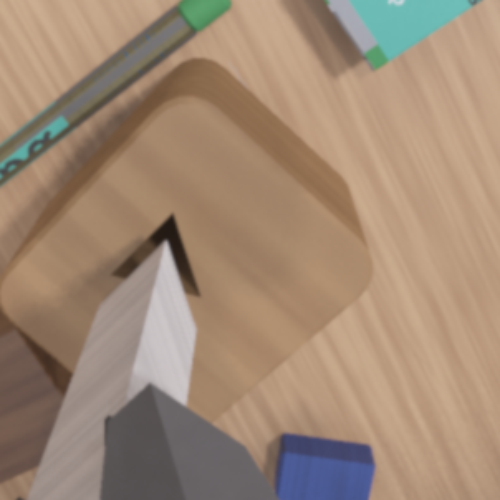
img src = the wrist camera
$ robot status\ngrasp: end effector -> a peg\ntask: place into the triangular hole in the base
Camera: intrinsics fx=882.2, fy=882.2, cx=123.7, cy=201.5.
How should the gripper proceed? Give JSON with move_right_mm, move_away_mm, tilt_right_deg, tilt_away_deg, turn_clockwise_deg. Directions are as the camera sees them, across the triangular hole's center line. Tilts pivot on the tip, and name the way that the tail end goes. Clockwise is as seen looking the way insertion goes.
{"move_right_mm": 0.0, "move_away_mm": 0.0, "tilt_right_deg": 0, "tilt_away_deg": 0, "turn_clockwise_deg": 0}
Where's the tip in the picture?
(153, 292)
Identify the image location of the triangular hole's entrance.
(161, 262)
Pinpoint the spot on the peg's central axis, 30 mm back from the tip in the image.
(133, 372)
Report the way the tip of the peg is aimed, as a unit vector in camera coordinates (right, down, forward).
[0.14, -0.33, 0.93]
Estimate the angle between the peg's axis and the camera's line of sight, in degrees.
26°
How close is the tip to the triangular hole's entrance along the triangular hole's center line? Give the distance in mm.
14.7 mm
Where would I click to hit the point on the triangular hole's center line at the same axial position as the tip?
(153, 292)
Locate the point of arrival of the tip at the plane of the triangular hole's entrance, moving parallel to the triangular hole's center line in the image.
(161, 262)
